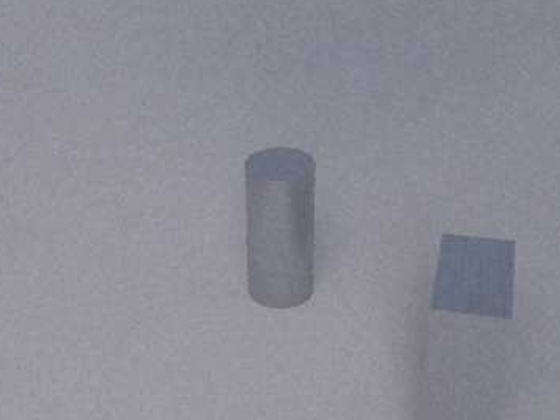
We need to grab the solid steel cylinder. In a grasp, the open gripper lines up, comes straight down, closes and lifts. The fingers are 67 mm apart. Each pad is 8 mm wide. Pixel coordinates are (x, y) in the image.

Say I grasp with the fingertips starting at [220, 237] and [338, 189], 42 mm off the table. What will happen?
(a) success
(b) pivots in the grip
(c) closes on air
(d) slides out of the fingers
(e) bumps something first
a
